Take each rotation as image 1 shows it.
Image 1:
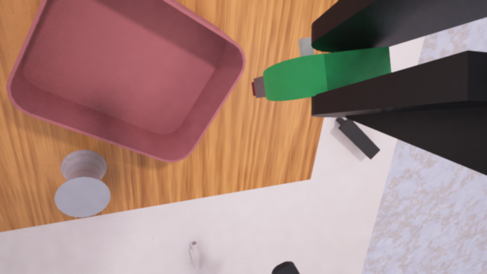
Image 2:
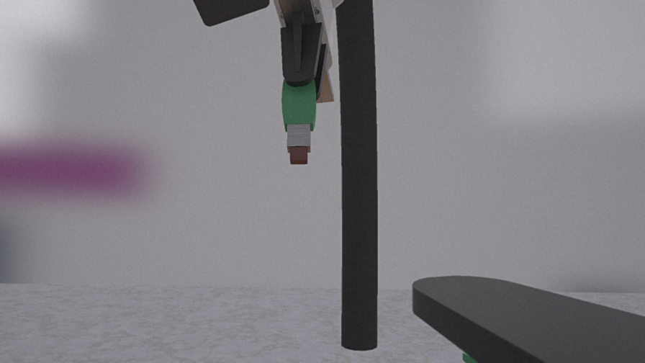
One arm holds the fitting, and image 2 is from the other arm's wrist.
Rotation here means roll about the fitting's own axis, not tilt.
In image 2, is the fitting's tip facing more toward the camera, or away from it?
toward
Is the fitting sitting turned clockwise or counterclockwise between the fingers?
counterclockwise
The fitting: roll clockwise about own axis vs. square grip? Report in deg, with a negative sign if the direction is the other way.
-9
